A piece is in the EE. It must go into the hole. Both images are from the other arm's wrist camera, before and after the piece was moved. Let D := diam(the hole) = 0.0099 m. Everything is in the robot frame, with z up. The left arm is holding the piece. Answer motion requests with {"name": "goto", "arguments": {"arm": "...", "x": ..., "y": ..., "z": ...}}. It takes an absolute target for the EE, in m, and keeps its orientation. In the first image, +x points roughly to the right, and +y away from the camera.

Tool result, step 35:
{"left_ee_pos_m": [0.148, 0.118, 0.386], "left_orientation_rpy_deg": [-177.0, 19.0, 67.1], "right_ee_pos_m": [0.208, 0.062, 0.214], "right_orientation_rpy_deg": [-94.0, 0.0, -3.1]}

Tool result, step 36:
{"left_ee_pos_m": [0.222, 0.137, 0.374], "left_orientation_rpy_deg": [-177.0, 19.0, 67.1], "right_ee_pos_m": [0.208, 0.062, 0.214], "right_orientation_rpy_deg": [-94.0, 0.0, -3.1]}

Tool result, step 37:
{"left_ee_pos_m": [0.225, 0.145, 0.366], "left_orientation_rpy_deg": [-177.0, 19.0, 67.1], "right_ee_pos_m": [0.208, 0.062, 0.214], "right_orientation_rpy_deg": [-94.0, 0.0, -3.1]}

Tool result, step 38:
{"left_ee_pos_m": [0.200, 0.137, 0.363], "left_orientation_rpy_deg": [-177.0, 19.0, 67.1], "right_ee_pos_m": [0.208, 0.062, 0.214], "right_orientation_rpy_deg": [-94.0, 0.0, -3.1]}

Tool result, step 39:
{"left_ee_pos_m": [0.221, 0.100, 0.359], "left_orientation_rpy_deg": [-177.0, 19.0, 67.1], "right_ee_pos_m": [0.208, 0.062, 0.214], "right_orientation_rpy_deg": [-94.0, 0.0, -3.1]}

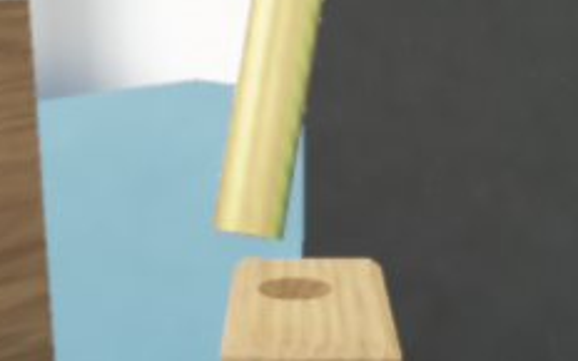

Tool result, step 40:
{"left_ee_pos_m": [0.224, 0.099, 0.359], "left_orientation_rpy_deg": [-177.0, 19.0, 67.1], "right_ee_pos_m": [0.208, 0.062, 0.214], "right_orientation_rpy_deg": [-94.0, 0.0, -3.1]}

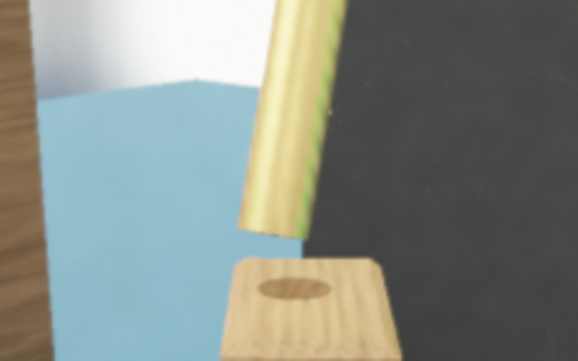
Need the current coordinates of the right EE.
[0.208, 0.062, 0.214]

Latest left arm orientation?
[-177.0, 19.0, 67.1]
